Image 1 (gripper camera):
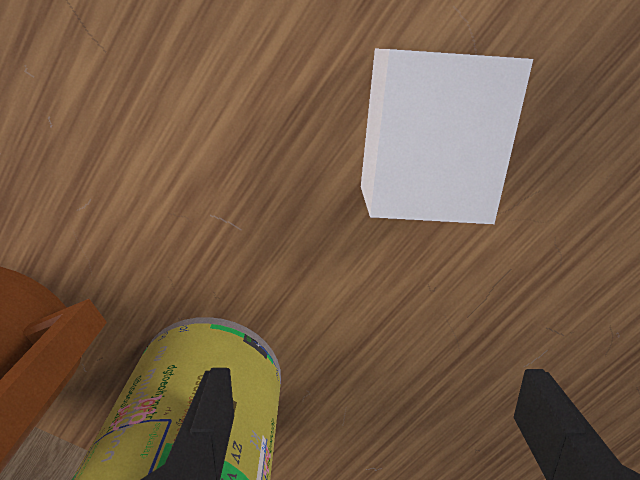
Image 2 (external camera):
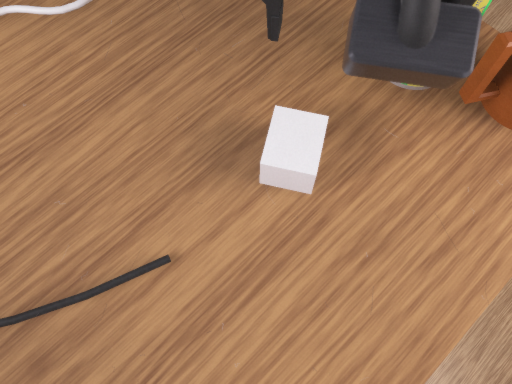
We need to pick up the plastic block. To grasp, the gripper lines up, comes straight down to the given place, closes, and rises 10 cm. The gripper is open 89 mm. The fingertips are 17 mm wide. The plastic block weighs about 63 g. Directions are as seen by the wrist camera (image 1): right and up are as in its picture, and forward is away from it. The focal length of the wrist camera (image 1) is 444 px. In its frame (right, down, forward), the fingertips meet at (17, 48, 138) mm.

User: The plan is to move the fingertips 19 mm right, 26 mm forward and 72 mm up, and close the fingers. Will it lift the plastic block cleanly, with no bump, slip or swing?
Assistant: Yes

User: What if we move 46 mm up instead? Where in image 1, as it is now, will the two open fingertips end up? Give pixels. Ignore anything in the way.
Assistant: (232, 245) and (518, 247)

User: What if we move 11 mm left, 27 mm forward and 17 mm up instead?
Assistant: (218, 321) and (457, 322)
